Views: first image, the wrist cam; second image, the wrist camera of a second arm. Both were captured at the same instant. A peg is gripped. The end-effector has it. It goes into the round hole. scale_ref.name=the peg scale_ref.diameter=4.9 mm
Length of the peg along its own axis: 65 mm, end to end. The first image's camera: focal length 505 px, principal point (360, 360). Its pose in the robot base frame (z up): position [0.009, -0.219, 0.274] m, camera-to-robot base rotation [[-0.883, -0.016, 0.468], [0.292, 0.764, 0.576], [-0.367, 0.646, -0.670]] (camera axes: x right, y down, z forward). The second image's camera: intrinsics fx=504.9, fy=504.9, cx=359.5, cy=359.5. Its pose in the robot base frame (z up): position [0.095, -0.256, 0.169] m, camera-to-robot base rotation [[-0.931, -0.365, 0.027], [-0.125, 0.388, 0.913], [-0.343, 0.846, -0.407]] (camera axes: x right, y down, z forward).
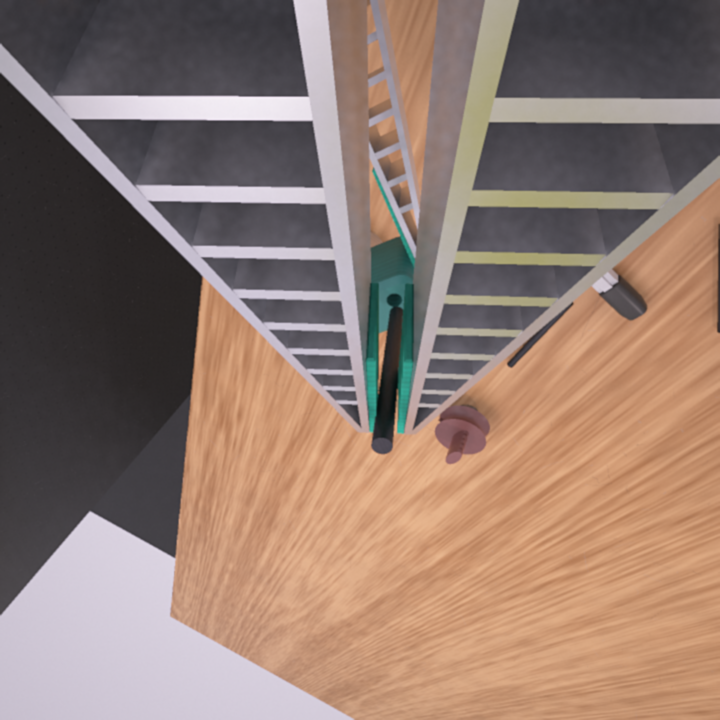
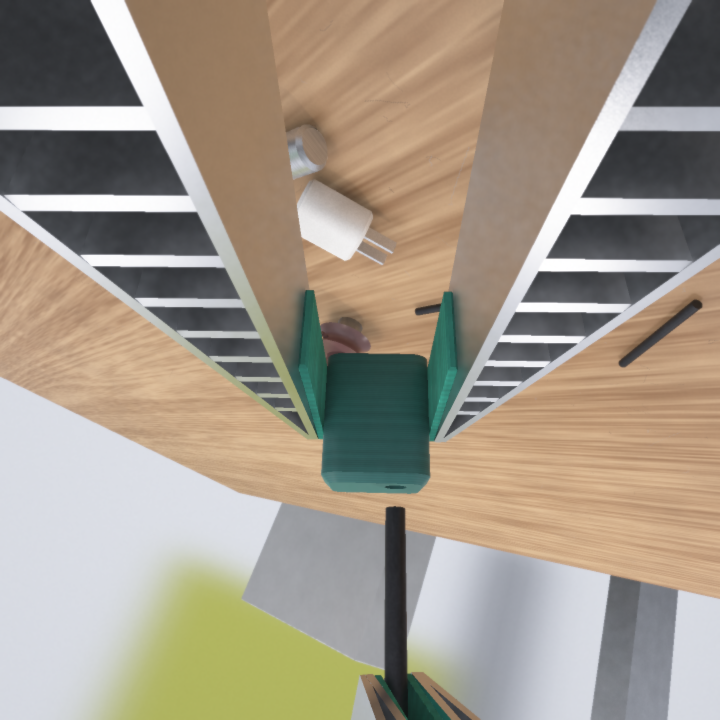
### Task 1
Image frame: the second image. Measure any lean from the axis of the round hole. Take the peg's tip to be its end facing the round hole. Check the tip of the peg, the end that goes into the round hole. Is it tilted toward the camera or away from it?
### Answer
Away from it
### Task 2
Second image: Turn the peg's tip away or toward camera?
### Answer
toward
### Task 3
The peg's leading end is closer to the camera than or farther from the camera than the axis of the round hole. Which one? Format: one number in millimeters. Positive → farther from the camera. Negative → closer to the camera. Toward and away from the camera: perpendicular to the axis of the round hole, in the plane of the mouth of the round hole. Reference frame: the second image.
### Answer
2
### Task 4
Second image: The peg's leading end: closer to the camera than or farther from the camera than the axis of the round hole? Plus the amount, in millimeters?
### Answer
farther, 2 mm
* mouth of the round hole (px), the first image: (394, 300)
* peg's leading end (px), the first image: (396, 312)
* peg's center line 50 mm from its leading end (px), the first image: (386, 404)
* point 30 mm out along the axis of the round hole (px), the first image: (393, 354)
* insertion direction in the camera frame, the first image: [0.06, -0.62, 0.78]
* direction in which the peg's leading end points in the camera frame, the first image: [0.11, -0.53, 0.84]
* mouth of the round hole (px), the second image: (395, 487)
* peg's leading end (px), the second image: (395, 508)
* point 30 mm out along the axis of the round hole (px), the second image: (395, 625)
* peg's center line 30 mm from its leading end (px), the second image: (395, 650)
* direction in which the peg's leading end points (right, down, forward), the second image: [0.03, -0.87, 0.49]
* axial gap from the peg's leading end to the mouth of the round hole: 5 mm
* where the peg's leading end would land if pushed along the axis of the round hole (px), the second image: (395, 488)
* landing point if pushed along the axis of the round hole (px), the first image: (396, 305)
